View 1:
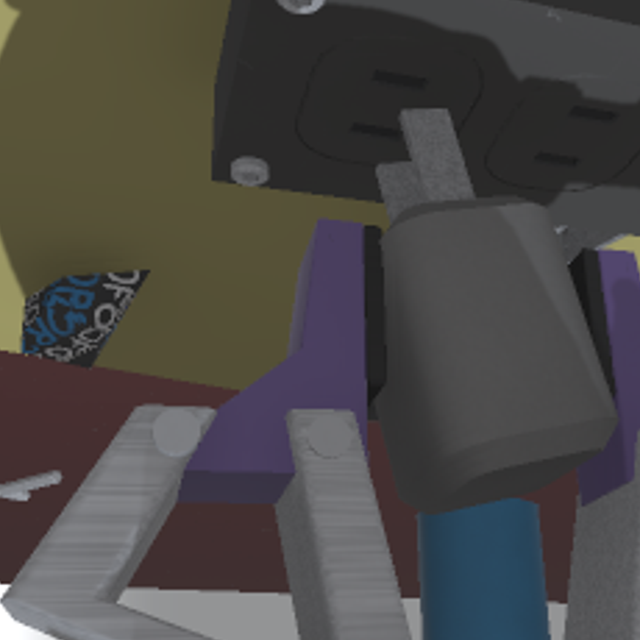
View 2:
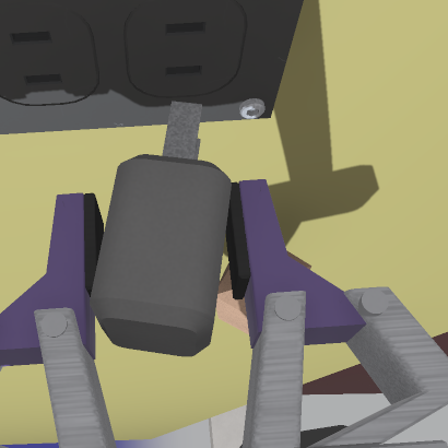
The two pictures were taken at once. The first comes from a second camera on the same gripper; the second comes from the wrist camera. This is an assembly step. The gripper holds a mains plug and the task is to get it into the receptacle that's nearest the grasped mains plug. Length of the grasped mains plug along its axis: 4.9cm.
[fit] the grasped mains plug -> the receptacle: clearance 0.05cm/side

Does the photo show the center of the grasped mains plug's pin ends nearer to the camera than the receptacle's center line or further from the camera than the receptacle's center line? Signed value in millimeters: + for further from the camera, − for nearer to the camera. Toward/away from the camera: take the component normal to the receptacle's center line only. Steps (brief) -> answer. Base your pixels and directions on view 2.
View 2: tip at (186, 121), receptacle at (184, 51)
View 1: tip at (409, 138), receptacle at (387, 108)
Let g be the gap along the axis, d the offset away from view 2's camera, and s the offset to the right in view 2
s ≈ -0.9 mm
In view 2 it looks 14.4 mm out along the axis: 0.76 g + 0.65 d = 14.4
In view 1 it looks 4.0 mm out along the axis: 0.81 g - 0.58 d - 0.12 s = 4.0
Solving: g = 11.2 mm, d = 9.0 mm
=> 9.0
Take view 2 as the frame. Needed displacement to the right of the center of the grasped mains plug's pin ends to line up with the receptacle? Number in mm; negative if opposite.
0.9
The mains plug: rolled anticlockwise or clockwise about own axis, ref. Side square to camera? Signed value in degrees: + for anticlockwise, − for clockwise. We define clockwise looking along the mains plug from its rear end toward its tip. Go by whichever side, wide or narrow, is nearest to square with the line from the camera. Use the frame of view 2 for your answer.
5
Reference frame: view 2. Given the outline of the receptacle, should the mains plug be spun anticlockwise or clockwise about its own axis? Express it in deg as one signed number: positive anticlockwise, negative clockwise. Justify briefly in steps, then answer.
Across its tip, its midline runs from (172, 120) to (201, 123)
Matched to the receptacle, that would run from (172, 119) to (201, 123)
So it's rolled about 2° anticlockwise
=> -2
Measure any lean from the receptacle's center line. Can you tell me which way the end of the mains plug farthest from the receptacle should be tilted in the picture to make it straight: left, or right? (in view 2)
Right
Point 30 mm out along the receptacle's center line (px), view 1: (394, 291)
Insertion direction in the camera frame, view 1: [-0.06, -0.93, 0.37]
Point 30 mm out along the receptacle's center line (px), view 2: (196, 176)
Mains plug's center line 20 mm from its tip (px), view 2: (173, 203)
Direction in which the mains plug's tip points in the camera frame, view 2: [0.16, -0.92, 0.36]
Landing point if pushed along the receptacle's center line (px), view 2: (182, 79)
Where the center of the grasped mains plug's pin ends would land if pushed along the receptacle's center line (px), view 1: (405, 70)
